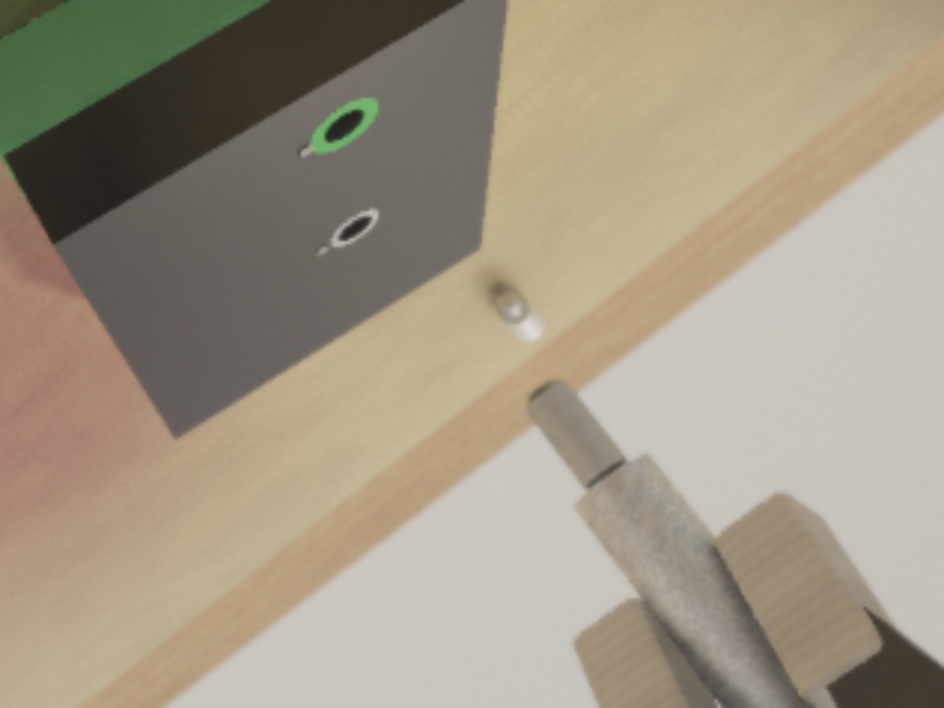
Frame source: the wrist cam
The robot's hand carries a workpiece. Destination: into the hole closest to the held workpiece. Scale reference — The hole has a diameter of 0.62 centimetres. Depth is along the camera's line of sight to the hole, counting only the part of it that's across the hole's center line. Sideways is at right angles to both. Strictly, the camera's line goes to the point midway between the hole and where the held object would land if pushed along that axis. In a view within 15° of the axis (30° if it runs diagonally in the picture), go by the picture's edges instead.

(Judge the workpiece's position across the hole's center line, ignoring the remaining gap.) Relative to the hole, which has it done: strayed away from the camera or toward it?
toward

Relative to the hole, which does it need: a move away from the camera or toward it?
away

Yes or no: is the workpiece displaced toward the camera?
Yes
